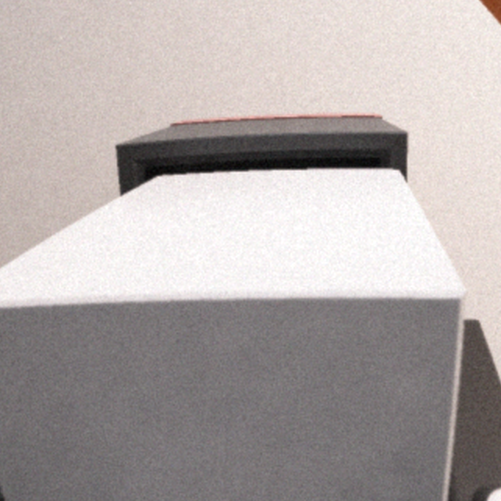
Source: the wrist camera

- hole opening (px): (263, 251)
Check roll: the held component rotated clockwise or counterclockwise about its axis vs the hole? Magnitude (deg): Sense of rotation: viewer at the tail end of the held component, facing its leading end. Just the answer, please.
0°
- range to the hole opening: 13.6 cm
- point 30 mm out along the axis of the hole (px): (250, 297)
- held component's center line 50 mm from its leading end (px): (242, 360)
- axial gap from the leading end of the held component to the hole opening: 3.0 mm
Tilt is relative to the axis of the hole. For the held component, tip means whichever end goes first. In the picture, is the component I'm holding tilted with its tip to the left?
No
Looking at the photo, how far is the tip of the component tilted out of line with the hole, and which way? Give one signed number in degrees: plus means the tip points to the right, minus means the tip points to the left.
3°
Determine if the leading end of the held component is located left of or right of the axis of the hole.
right
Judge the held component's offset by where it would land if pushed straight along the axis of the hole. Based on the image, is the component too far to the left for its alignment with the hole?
No
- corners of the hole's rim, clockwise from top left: (142, 168), (381, 158), (378, 332), (160, 338)
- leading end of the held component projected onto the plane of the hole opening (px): (280, 256)
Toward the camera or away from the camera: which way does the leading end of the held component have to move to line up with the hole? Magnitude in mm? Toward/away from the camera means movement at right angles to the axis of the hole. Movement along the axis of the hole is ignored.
toward, 0.3 mm
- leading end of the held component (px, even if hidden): (279, 260)
